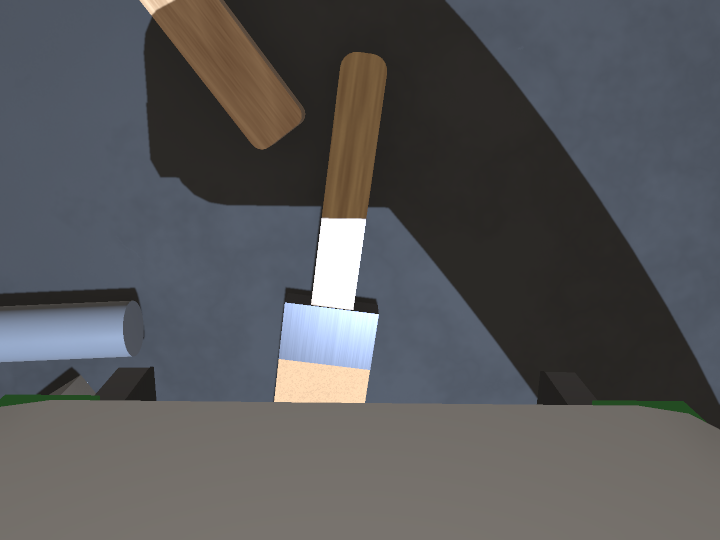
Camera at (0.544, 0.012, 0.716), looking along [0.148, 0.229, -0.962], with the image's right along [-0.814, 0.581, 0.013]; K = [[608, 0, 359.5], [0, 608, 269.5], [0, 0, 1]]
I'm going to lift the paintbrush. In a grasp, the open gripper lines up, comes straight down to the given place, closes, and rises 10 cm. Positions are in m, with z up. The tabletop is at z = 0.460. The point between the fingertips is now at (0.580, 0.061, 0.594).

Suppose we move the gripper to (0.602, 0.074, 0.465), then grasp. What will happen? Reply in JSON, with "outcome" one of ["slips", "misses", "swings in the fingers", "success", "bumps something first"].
{"outcome": "success"}

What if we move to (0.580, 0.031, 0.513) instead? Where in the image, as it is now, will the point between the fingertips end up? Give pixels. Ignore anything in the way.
(297, 212)

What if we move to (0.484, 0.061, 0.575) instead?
(691, 124)

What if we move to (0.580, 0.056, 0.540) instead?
(340, 294)

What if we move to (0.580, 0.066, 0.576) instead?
(361, 371)
